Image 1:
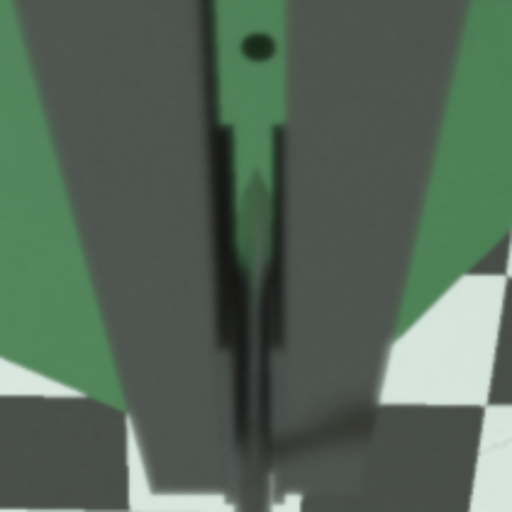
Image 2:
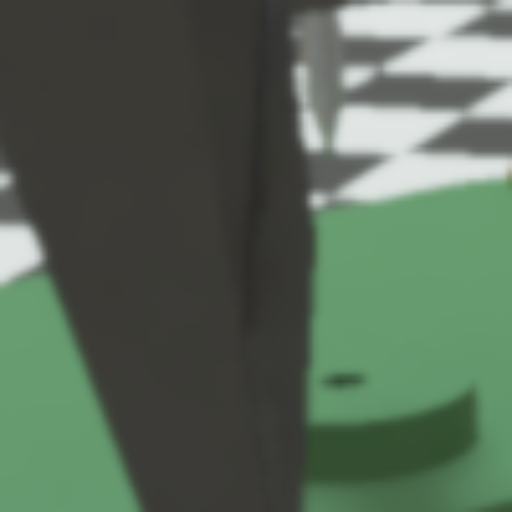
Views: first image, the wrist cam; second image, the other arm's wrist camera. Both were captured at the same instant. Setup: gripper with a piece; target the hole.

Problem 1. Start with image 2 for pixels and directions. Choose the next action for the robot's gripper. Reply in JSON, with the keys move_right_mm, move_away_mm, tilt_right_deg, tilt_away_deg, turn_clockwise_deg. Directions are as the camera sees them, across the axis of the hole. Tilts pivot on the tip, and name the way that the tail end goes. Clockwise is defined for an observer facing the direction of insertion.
{"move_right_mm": 0.1, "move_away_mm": -0.1, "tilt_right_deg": 0, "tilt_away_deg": 0, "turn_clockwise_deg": 0}
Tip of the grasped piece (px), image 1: (256, 169)
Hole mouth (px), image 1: (258, 47)
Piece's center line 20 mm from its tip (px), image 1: (254, 374)
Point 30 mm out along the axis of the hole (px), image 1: (255, 332)
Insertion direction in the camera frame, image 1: [0.00, -0.74, 0.67]
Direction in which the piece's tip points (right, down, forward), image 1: [0.00, -0.74, 0.67]
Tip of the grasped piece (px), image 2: (329, 154)
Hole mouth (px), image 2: (343, 380)
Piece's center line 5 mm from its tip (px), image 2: (324, 70)
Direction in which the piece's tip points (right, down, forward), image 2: [0.03, 0.94, 0.33]
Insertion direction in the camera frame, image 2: [0.03, 0.94, 0.33]
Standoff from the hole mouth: 13.7 mm
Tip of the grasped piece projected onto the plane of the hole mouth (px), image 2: (342, 380)
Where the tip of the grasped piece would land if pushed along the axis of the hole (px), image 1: (258, 48)
